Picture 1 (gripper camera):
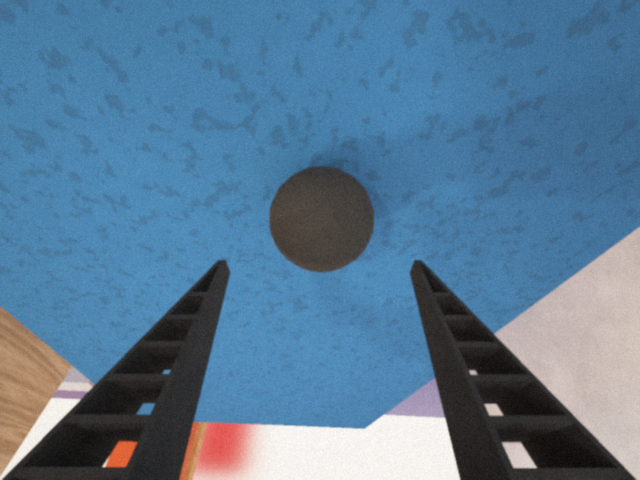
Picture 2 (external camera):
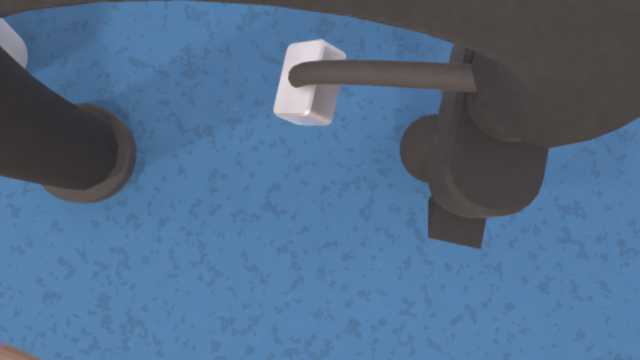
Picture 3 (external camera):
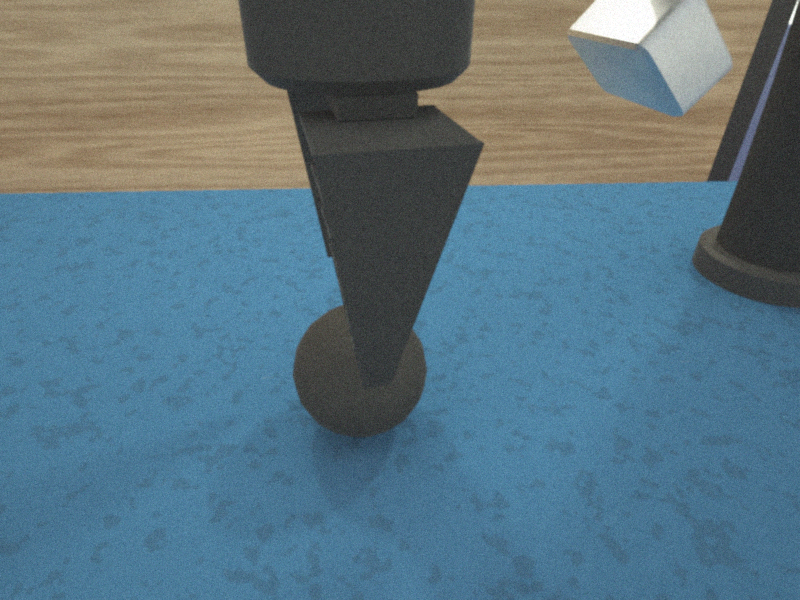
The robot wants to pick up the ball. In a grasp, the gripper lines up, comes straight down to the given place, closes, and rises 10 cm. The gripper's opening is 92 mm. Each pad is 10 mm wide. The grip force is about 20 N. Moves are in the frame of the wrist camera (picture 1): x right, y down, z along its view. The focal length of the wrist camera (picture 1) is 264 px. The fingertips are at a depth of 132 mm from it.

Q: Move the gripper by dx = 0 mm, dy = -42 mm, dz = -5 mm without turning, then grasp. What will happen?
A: A finger catches its edge, and pushes it aside.
